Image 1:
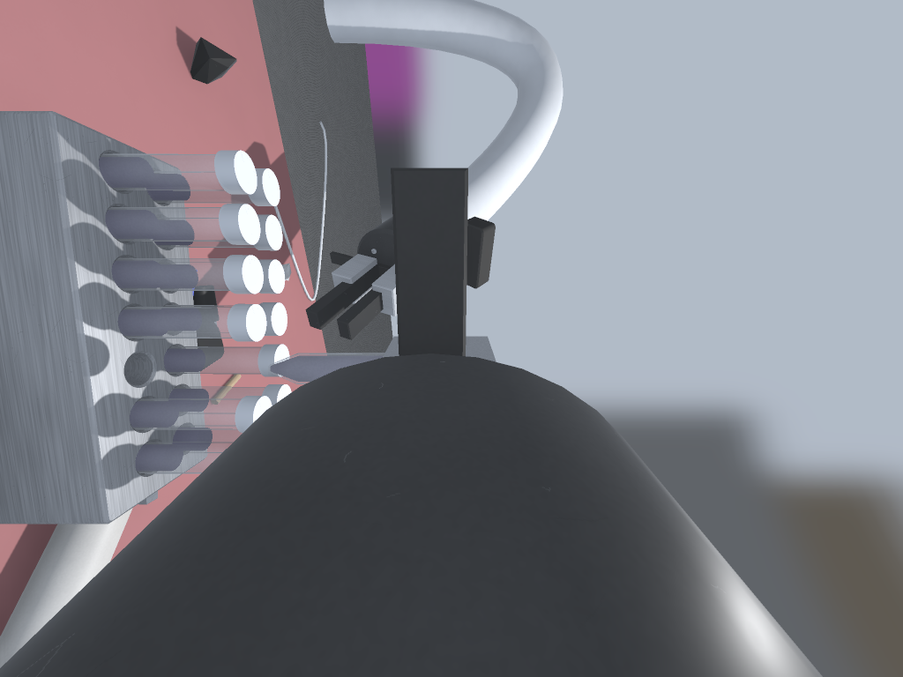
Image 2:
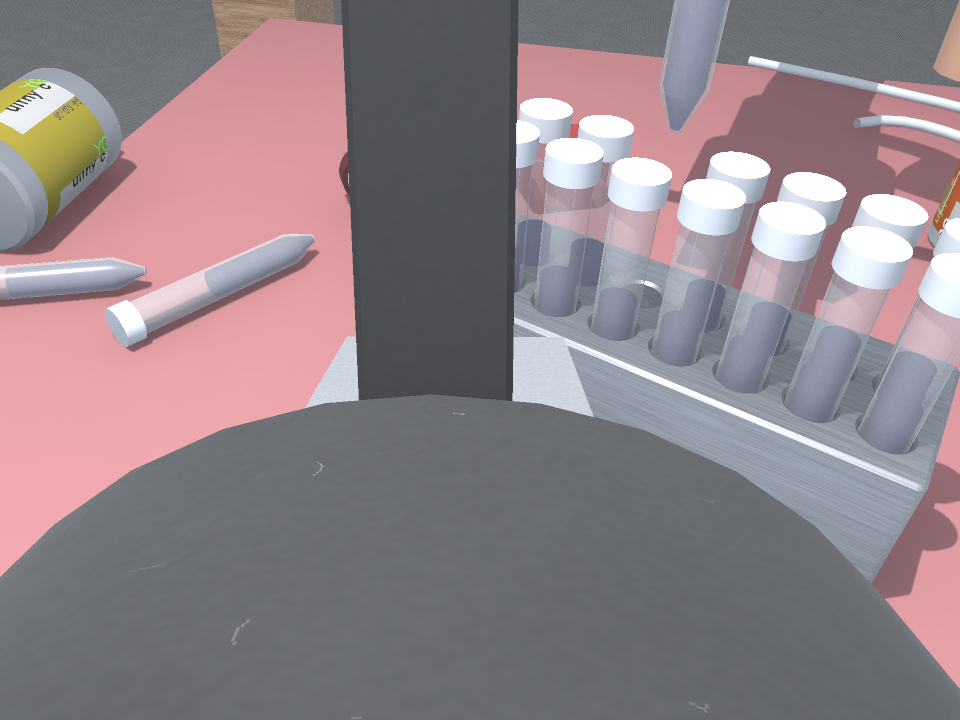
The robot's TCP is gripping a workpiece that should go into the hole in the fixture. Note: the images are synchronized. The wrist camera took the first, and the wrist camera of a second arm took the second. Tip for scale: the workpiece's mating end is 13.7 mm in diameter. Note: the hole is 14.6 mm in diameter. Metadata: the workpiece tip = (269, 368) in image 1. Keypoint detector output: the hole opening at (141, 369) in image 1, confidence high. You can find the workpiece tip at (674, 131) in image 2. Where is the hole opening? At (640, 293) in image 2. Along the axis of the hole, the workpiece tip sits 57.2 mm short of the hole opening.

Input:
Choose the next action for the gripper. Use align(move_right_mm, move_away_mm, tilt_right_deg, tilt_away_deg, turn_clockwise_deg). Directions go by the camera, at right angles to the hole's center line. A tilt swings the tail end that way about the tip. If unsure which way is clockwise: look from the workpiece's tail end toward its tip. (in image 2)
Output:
align(-0.2, 0.3, 0, 0, 0)
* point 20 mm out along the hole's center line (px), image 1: (186, 369)
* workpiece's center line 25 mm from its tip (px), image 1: (326, 368)
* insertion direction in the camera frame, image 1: [-1.00, 0.00, 0.00]
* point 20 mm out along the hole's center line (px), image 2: (651, 241)
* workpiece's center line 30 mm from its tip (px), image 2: (697, 23)
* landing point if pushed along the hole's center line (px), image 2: (641, 294)
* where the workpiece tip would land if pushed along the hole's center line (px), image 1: (141, 368)
